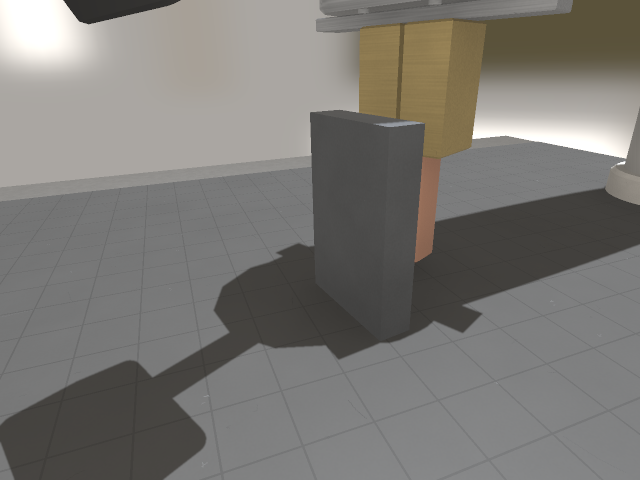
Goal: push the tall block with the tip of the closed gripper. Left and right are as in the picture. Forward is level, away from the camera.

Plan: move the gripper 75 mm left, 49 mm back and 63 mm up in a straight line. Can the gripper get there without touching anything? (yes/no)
no
